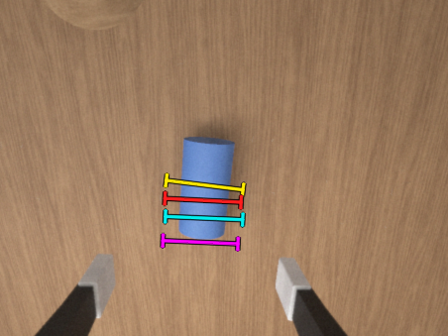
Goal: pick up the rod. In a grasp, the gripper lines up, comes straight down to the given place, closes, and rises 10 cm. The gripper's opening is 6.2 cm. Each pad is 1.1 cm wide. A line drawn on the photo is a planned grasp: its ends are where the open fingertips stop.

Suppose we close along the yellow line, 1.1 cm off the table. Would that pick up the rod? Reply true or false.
true
